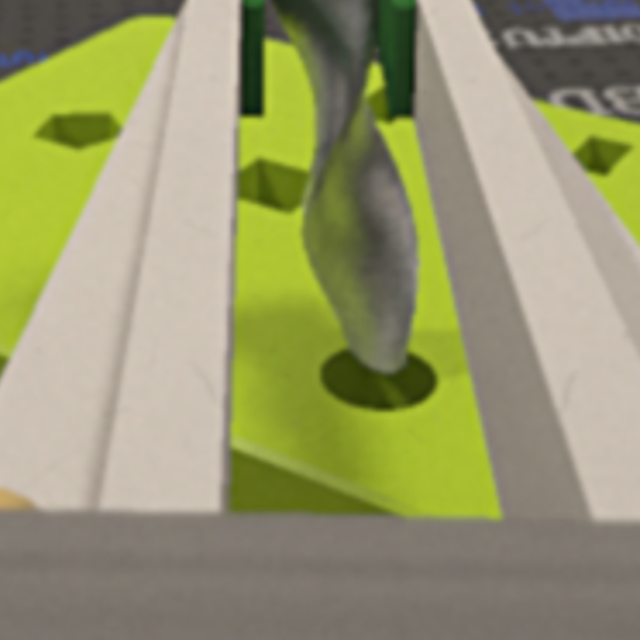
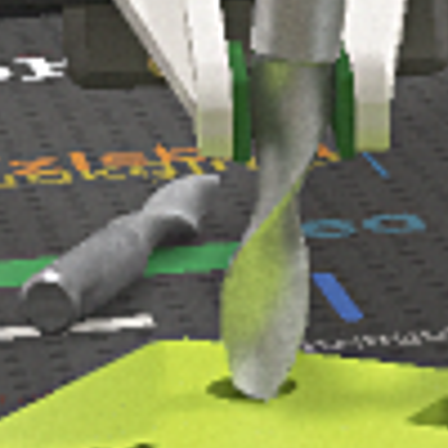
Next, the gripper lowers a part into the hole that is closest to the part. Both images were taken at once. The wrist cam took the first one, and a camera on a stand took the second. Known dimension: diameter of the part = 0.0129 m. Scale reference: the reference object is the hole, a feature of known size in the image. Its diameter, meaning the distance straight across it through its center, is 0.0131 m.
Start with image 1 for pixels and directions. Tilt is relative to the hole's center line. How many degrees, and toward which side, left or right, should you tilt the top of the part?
9 degrees, right
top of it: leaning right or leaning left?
left
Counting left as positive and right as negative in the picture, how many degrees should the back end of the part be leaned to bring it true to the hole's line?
-9°
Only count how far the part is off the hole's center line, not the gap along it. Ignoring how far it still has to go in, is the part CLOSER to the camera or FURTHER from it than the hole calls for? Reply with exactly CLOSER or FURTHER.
FURTHER
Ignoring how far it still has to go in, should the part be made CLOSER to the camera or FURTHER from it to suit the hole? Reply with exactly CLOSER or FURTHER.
CLOSER
